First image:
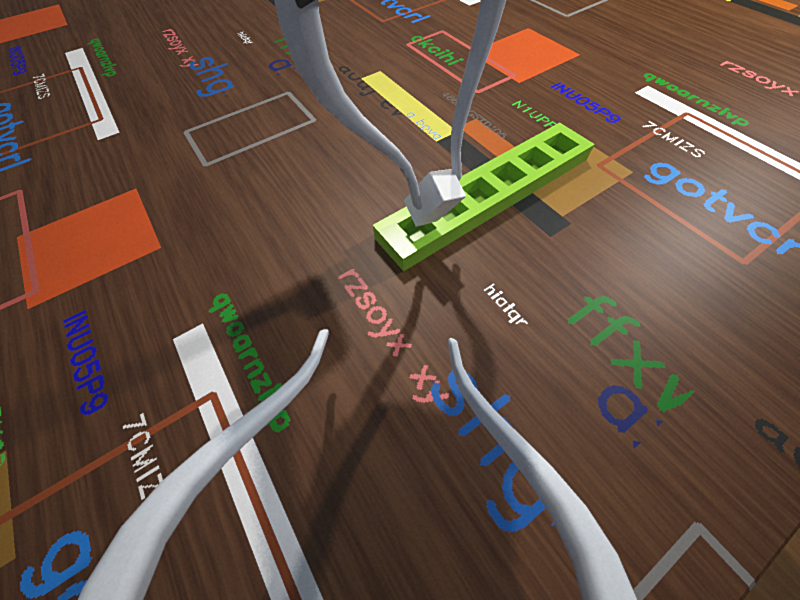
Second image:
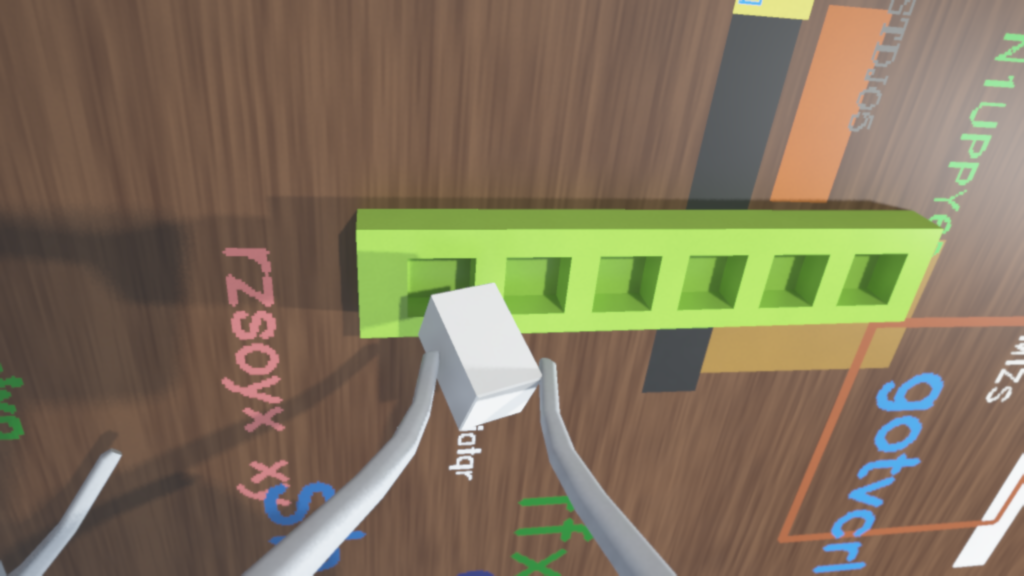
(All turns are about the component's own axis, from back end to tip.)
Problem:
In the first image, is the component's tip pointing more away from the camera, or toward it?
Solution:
Away
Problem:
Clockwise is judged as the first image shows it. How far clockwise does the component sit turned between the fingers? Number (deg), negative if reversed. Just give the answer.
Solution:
14.6
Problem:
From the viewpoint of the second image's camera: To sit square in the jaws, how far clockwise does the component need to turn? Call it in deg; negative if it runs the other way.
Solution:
-14.6
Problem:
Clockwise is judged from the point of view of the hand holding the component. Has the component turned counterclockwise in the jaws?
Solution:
No
